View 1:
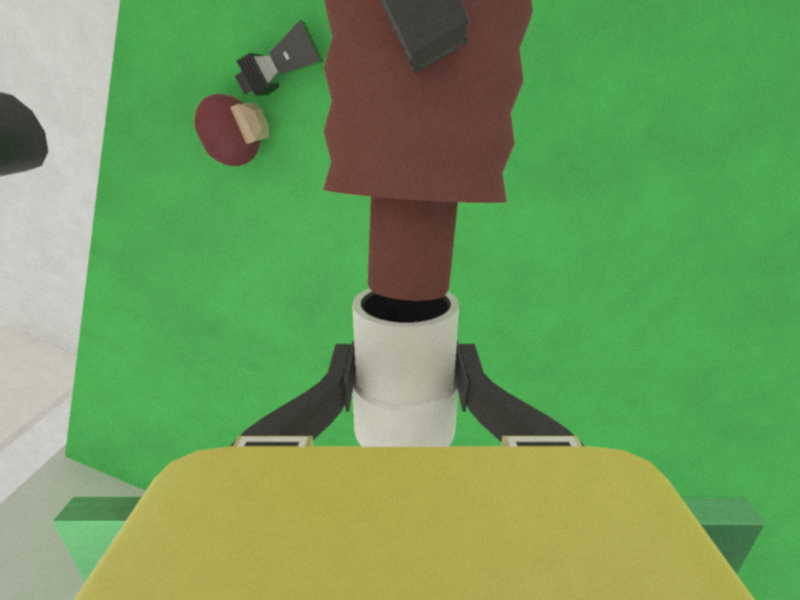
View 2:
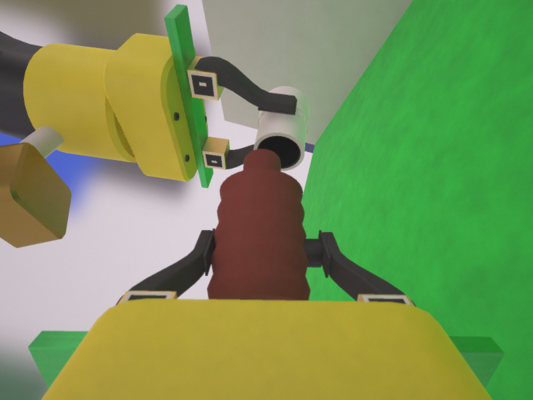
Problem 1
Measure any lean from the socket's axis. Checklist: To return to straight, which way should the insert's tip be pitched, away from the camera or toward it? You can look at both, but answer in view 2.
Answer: The tip should be pitched 3° away from the camera.
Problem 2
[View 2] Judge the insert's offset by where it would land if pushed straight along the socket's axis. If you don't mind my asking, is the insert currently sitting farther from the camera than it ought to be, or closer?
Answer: farther
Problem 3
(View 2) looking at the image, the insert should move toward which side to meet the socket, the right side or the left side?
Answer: the right side
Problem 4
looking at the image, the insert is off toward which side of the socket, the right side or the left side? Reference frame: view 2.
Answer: the left side
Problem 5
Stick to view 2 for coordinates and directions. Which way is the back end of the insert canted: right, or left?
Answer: It's canted right.
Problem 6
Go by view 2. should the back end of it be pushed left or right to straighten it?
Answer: left
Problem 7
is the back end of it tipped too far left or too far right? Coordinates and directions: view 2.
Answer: right
